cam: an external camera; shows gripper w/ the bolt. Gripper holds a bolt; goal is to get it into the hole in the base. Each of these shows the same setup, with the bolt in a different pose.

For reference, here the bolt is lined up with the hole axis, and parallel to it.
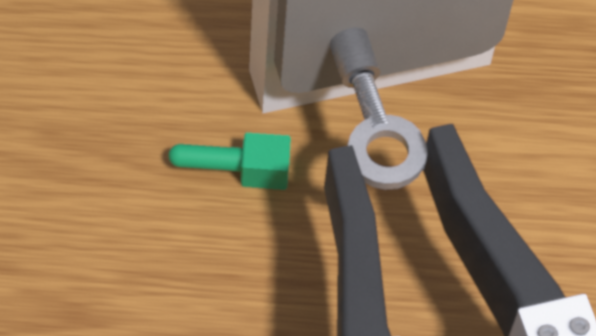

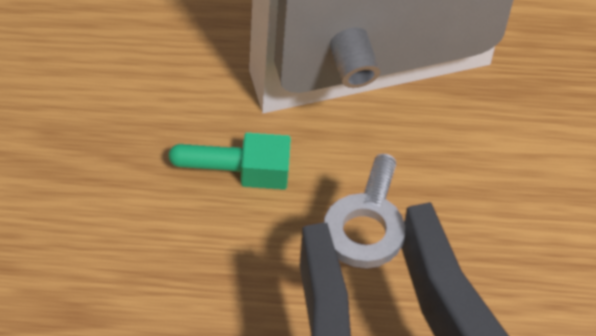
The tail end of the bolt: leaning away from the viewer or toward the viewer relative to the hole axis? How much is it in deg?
toward, 15°
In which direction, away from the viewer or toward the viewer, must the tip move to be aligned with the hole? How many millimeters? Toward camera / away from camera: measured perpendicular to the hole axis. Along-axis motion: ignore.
toward, 0.8 mm
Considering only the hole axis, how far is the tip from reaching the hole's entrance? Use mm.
25.4 mm

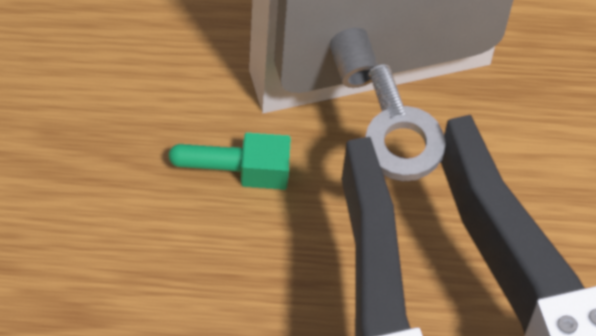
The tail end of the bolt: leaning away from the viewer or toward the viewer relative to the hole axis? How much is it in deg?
0°
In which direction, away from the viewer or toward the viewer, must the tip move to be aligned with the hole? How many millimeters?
away, 0.5 mm
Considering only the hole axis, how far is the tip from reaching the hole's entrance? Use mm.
0.1 mm

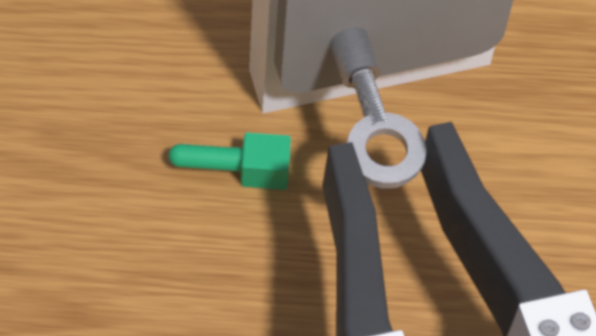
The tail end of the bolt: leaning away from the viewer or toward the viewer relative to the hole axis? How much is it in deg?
away, 3°
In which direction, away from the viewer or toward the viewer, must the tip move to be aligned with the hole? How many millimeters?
away, 1.6 mm
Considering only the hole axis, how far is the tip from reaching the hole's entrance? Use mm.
0.3 mm

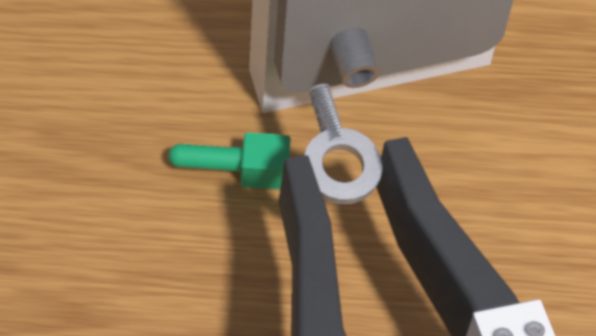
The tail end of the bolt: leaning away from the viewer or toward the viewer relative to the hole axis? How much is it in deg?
away, 5°
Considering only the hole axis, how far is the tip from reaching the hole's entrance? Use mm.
0.4 mm
